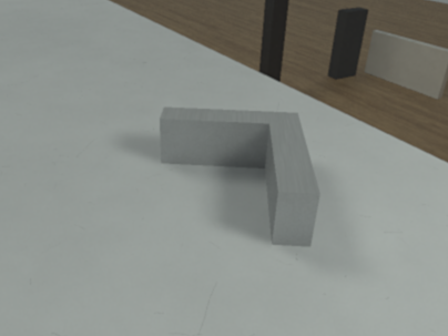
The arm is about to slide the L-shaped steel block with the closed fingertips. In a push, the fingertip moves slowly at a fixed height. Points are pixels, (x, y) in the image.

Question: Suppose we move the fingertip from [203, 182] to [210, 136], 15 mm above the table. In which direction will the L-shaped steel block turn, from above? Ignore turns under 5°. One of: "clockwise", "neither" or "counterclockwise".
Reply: clockwise
